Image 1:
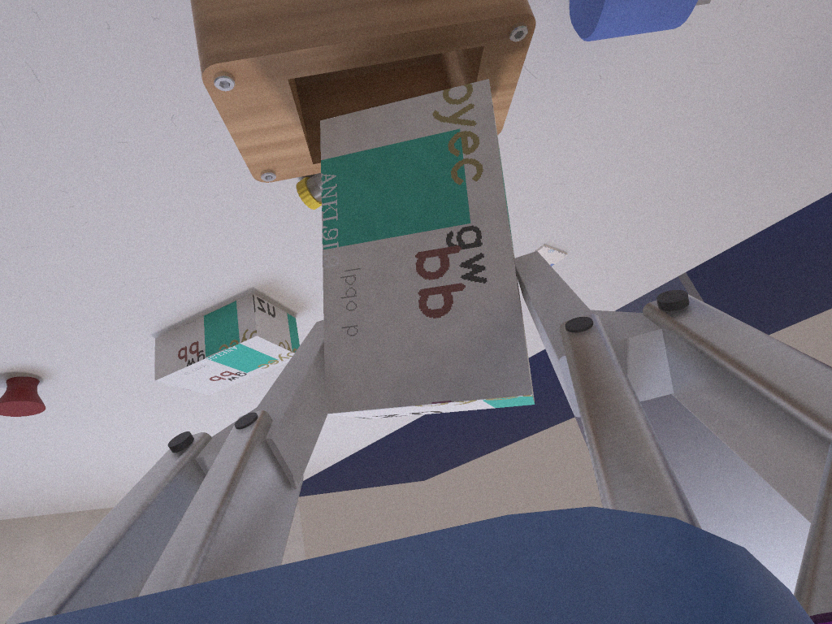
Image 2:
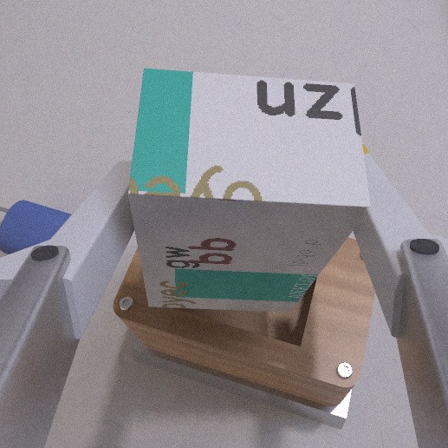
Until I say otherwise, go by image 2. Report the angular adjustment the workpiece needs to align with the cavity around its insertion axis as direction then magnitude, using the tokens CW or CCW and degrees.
CW 16.9

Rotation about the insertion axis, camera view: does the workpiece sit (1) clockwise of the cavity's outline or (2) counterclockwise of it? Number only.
2

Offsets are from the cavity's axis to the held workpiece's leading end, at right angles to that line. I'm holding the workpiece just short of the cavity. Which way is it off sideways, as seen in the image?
Left.

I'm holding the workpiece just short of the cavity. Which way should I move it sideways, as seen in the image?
Right.

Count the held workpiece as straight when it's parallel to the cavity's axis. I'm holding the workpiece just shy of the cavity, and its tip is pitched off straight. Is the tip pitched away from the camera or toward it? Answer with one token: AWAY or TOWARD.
AWAY

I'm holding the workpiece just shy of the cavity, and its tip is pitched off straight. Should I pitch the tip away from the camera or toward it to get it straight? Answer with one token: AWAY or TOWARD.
TOWARD

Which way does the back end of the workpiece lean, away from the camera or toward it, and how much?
Toward the camera, 4.2 degrees.

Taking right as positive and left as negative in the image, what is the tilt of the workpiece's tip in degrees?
-8.9°

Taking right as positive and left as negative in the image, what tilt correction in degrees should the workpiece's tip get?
8.9°
